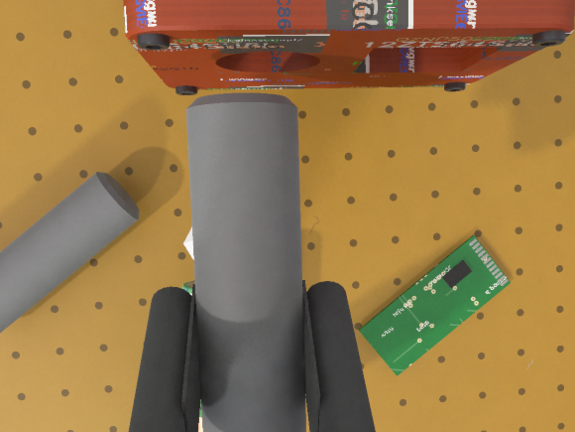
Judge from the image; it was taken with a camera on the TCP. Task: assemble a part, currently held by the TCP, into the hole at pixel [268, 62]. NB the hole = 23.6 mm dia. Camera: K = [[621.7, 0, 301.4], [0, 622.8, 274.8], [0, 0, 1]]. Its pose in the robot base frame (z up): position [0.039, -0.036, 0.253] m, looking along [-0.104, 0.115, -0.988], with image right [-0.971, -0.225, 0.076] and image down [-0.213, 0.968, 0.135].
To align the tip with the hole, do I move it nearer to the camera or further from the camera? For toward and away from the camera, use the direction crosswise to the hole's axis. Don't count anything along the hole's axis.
further
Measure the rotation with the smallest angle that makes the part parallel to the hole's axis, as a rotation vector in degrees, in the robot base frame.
[0, 0, 0]
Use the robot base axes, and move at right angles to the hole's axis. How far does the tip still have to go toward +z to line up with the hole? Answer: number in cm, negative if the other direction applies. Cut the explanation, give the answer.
-1.3
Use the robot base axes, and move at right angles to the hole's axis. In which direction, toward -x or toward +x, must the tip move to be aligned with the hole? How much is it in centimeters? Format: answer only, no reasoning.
0.6 cm -x
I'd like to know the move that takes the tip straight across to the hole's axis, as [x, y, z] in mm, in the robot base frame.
[-5.8, -1.5, -13.1]
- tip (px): (241, 99)
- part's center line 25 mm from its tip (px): (246, 221)
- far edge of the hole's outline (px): (267, 72)
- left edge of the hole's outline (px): (215, 63)
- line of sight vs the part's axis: 82 degrees
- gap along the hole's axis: 1.0 cm
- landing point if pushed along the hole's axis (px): (240, 50)
